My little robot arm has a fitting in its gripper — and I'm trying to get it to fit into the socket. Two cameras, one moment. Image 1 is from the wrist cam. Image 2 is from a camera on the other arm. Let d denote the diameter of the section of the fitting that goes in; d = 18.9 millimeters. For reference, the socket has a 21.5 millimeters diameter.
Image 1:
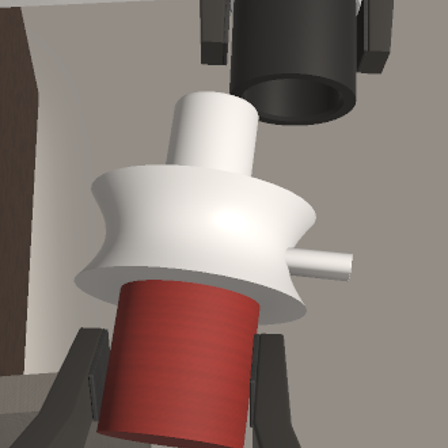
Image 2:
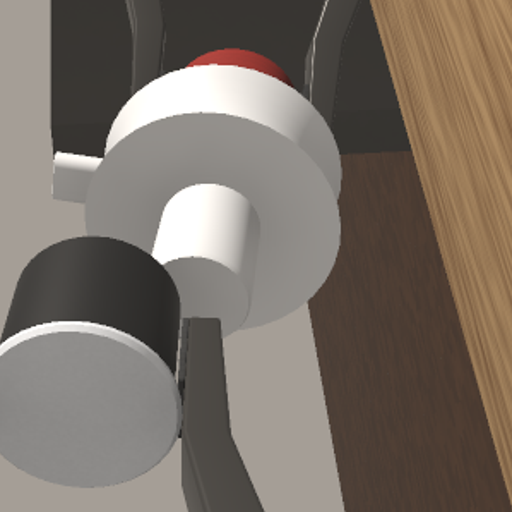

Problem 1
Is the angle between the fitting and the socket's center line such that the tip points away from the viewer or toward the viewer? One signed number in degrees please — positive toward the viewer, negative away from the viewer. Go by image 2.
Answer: -1
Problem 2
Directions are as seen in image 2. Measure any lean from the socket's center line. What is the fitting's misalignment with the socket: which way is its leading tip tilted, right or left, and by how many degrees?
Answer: Left, 5 degrees
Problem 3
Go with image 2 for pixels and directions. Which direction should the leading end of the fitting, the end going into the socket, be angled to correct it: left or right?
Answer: right
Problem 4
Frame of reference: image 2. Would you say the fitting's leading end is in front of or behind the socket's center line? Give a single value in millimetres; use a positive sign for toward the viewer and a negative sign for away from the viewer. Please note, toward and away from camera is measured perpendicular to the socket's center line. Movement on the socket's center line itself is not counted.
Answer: +1.9
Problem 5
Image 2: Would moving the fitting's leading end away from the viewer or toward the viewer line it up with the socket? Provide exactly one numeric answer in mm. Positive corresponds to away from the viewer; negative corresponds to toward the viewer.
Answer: +1.9
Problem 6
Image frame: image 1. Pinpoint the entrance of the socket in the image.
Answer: (292, 101)
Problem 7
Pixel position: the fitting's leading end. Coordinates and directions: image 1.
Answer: (217, 109)
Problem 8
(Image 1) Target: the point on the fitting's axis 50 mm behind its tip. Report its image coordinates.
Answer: (185, 330)
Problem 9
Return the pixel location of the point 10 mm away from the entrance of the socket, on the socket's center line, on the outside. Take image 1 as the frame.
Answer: (291, 142)
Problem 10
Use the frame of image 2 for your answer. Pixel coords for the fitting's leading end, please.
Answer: (196, 300)
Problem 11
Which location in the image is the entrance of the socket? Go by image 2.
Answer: (97, 307)
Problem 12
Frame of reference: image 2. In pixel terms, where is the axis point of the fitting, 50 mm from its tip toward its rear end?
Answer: (224, 156)
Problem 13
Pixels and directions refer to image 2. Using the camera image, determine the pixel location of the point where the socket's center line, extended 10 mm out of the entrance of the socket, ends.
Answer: (103, 273)
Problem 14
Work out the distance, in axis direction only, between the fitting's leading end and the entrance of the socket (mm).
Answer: 2.9 mm
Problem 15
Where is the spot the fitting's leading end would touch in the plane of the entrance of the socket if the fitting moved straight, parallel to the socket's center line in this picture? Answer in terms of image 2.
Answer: (195, 310)
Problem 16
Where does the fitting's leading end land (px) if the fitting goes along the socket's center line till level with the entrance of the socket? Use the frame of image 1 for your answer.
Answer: (217, 97)
